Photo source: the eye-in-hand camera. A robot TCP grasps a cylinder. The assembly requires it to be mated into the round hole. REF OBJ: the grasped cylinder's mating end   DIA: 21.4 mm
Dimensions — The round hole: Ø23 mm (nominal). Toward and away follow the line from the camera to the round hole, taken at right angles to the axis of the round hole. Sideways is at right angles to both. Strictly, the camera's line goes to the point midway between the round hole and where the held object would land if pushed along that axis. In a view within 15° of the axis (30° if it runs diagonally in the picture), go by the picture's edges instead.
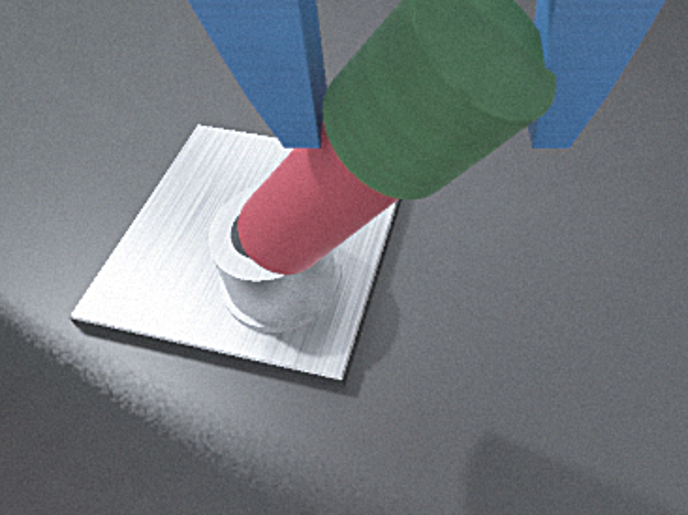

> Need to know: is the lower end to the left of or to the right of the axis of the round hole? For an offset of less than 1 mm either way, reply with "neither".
Right

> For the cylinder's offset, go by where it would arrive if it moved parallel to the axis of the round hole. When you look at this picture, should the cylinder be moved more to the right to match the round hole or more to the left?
left

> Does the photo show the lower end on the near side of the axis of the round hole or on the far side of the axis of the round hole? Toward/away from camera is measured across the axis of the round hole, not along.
Near side

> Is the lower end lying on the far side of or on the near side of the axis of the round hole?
Near side

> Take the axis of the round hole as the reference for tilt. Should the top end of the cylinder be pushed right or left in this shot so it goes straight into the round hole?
Left.

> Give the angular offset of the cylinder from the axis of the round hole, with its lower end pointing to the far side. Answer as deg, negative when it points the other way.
22

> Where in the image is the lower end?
(283, 229)

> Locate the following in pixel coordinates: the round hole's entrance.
(268, 228)

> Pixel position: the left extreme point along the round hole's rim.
(230, 240)

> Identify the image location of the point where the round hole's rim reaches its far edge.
(260, 200)

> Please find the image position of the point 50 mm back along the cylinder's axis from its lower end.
(396, 125)

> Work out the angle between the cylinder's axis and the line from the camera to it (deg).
31°

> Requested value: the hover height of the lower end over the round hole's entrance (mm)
41 mm

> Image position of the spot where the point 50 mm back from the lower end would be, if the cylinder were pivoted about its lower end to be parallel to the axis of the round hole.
(238, 64)

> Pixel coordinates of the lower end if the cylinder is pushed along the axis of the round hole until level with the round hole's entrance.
(307, 316)
